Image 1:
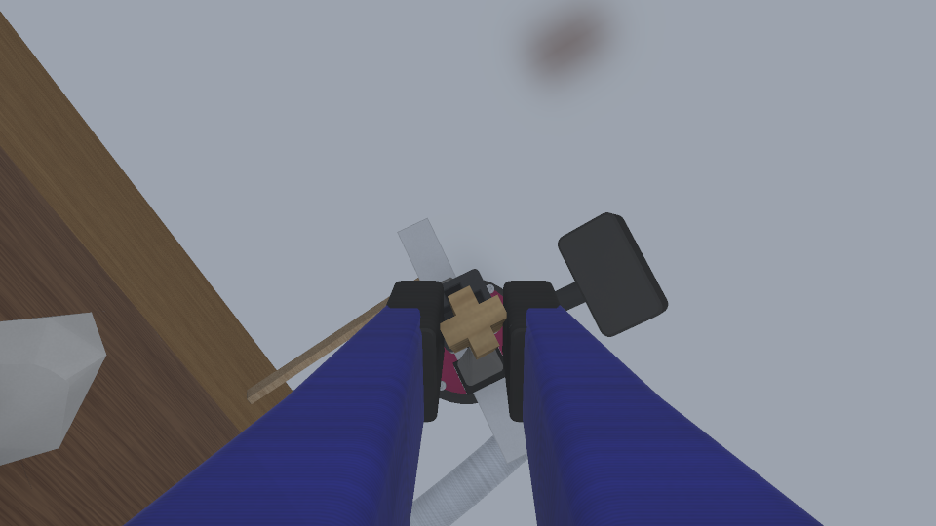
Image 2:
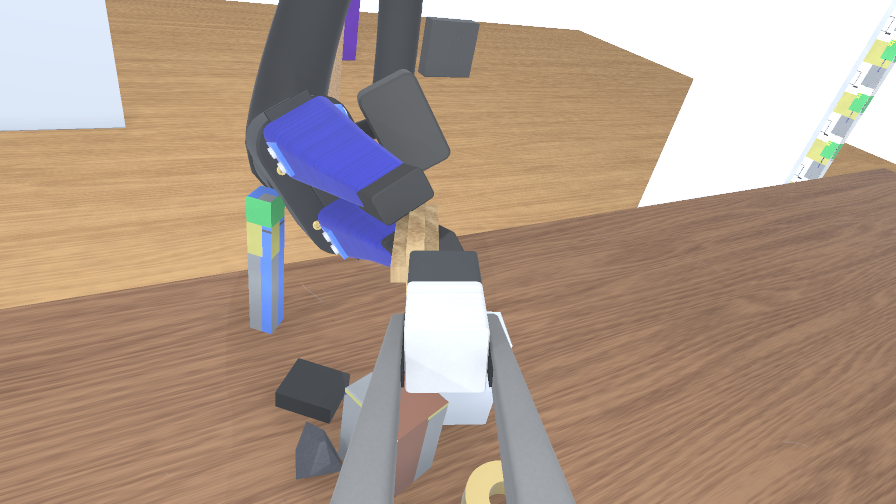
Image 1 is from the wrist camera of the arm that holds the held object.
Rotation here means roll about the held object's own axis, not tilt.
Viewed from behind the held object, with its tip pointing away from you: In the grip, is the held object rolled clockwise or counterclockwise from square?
Counterclockwise
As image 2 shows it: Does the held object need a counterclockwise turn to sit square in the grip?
Yes
